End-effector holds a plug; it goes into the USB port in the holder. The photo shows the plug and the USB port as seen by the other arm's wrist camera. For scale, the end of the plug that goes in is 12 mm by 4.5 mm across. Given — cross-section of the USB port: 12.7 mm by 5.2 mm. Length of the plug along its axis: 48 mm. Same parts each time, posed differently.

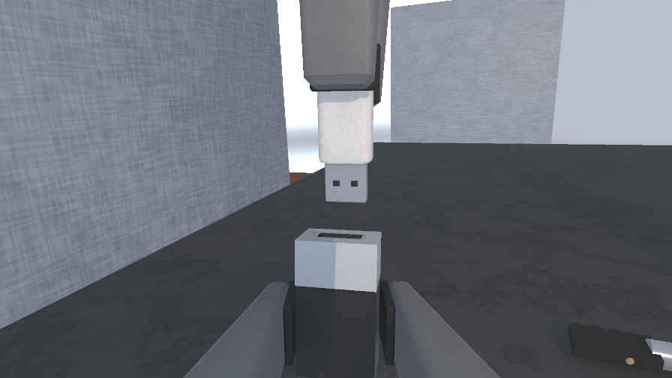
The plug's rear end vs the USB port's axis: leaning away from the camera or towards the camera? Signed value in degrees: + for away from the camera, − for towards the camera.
-7.5
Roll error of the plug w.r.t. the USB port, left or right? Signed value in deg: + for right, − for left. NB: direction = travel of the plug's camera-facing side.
0.0
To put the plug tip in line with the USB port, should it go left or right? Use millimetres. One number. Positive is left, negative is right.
1.9
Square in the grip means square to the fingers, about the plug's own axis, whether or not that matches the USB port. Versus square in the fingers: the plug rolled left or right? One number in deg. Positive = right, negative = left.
0.0
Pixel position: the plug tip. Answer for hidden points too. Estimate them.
(346,200)

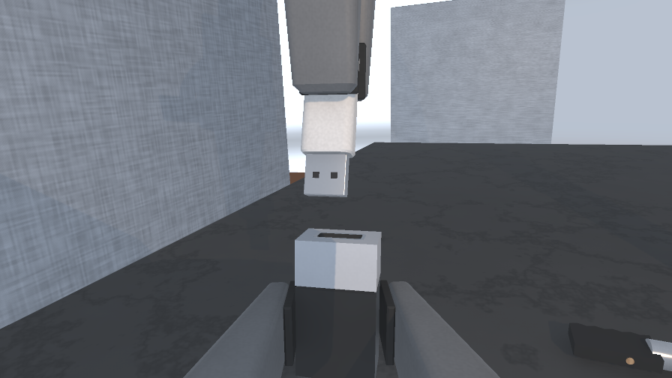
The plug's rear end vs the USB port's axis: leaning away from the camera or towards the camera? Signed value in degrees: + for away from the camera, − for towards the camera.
13.7
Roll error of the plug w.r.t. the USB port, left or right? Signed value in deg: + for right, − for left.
-1.2
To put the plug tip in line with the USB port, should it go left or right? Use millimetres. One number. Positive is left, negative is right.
-4.2
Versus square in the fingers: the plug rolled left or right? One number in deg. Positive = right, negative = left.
0.0
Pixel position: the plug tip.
(325,195)

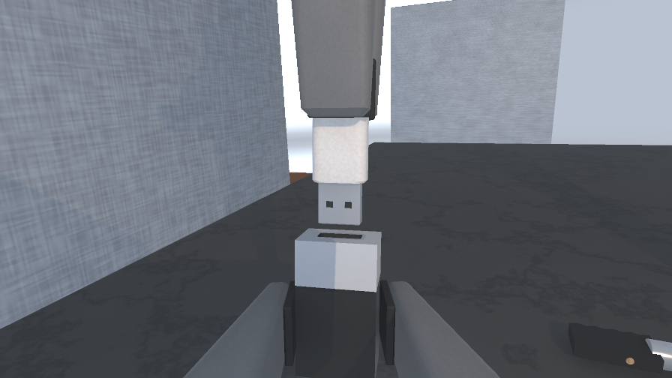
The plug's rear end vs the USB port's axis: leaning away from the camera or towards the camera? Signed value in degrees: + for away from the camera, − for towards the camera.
0.0
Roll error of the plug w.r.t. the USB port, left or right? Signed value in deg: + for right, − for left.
0.0
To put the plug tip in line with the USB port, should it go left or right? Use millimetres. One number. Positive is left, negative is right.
0.0
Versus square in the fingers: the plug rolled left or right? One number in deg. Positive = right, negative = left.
0.0
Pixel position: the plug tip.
(340,223)

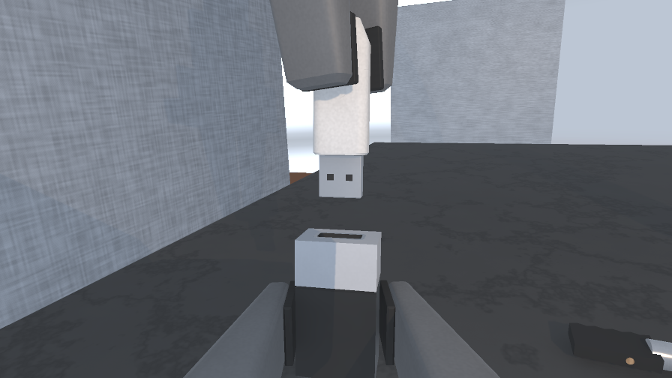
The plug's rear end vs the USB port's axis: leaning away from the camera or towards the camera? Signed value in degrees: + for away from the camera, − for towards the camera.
0.0
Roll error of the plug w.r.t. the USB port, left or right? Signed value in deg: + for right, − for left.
0.0
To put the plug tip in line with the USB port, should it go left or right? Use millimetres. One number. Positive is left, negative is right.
0.2
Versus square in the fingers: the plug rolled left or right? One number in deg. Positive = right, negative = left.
21.8
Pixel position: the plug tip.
(341,196)

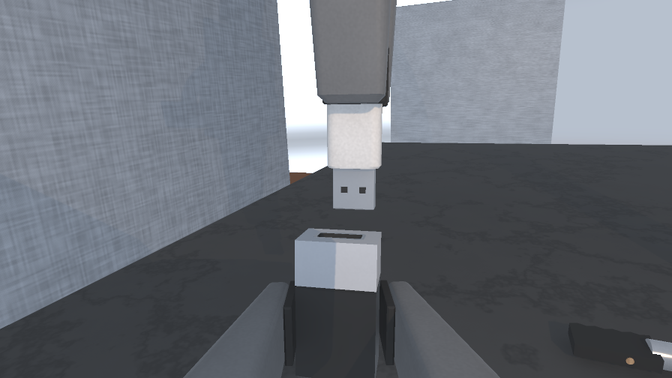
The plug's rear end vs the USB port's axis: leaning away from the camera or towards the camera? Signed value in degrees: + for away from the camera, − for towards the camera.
-1.4
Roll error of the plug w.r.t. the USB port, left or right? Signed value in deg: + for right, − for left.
0.0
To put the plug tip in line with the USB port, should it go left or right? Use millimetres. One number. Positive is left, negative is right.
4.0
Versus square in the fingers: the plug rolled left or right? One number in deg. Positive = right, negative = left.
0.0
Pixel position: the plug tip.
(354,208)

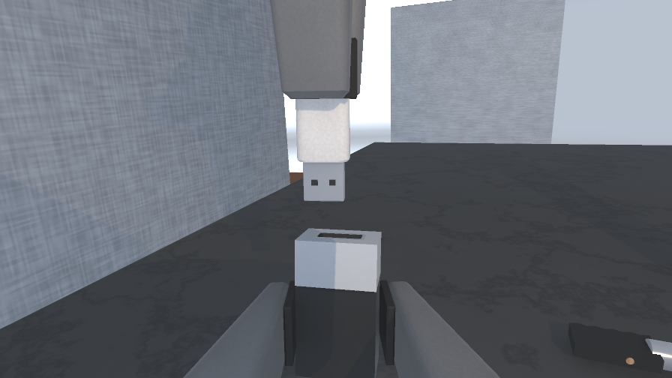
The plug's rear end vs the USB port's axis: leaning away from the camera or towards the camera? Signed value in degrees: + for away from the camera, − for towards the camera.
-5.5
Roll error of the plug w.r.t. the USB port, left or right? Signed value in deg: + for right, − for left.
5.8
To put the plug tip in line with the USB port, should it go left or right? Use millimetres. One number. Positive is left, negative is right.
-4.6
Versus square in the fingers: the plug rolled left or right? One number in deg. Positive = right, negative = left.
5.8
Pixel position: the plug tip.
(324,199)

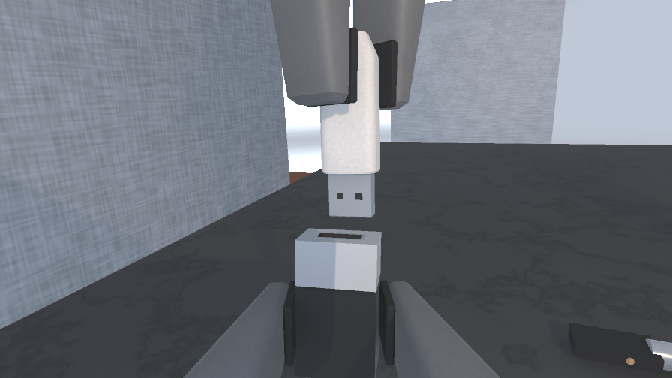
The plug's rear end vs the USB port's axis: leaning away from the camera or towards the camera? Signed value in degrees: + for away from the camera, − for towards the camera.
-0.4
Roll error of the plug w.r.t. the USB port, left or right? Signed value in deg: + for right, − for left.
-7.7
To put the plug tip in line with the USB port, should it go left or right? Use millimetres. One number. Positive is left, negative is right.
3.4
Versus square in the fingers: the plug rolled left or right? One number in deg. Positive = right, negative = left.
26.9
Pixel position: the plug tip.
(352,215)

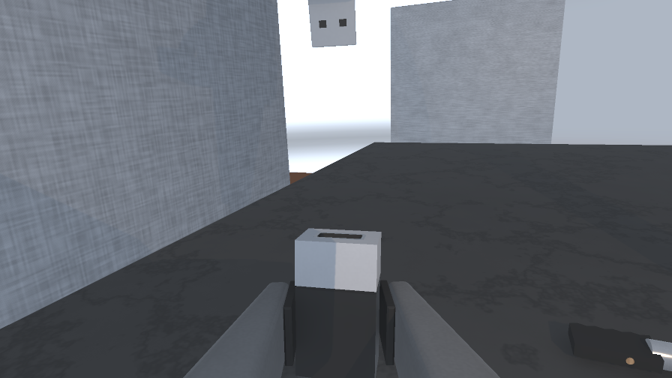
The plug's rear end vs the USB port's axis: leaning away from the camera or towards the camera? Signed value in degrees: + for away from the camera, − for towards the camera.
-19.1
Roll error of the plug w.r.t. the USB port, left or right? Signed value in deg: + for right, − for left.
8.4
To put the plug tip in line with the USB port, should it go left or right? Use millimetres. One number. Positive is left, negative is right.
-1.9
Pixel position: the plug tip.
(334,45)
